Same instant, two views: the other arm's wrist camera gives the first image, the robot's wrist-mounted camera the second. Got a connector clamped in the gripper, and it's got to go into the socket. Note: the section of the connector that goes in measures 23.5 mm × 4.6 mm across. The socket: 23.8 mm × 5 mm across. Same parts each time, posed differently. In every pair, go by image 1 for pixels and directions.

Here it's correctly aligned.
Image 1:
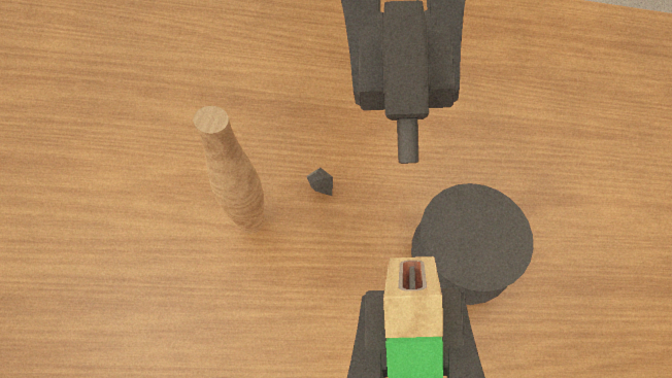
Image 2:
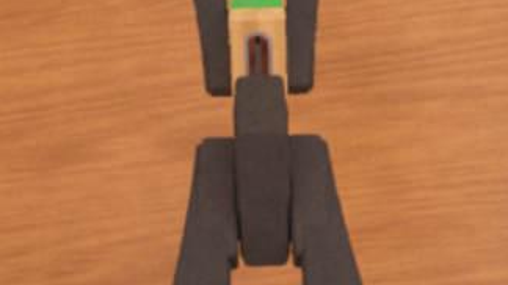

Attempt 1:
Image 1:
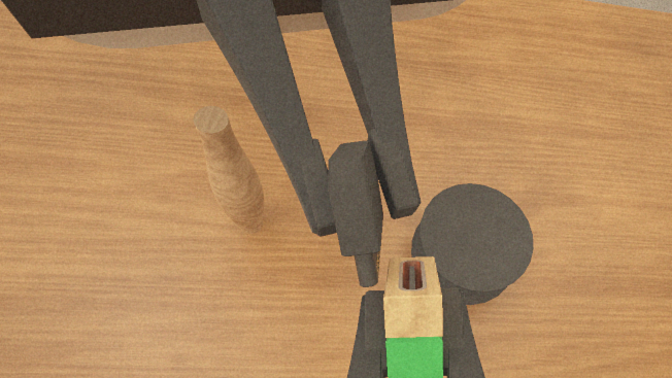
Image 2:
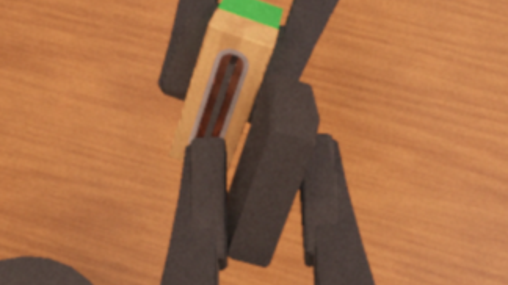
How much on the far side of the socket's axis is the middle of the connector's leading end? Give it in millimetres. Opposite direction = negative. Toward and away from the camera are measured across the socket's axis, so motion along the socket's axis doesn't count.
1.1
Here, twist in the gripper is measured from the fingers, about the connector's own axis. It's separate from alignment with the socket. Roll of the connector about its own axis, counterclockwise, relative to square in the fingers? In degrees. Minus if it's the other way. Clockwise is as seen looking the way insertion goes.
-19
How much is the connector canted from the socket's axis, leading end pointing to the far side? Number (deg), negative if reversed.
6
